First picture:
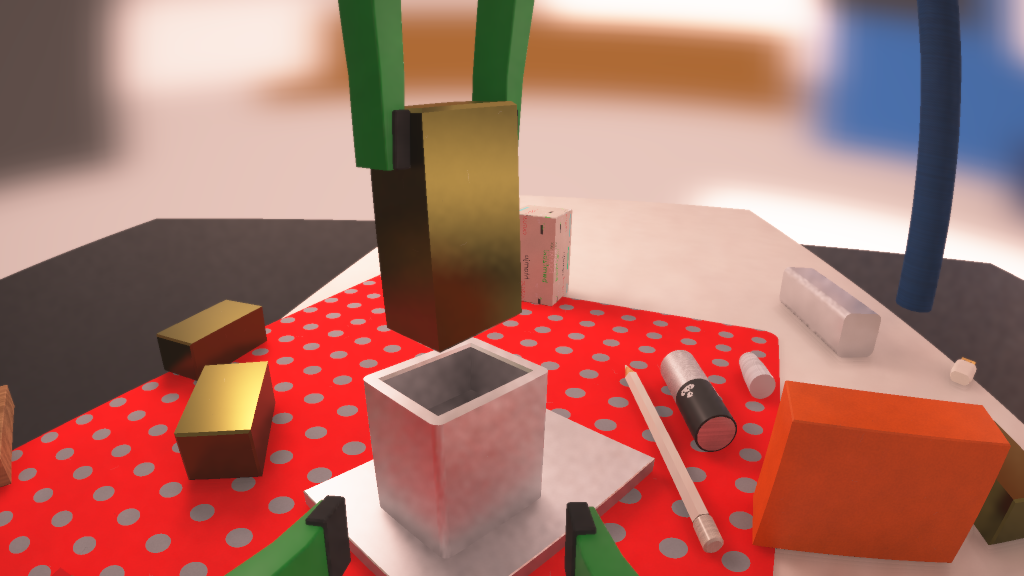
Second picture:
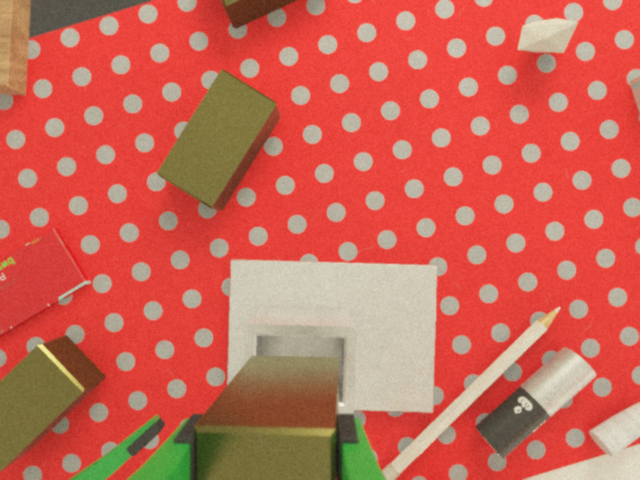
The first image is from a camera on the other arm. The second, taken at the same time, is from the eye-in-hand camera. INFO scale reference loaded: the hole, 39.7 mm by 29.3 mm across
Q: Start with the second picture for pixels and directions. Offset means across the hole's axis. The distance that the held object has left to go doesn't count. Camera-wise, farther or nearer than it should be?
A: Farther
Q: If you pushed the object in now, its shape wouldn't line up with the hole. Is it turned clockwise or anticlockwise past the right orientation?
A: It's turned anticlockwise past it.
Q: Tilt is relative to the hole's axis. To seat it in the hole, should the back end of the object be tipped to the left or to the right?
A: right
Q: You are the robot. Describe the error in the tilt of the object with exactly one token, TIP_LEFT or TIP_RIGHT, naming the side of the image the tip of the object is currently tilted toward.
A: TIP_RIGHT
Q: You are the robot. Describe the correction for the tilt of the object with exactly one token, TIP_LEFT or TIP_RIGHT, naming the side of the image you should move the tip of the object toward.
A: TIP_LEFT
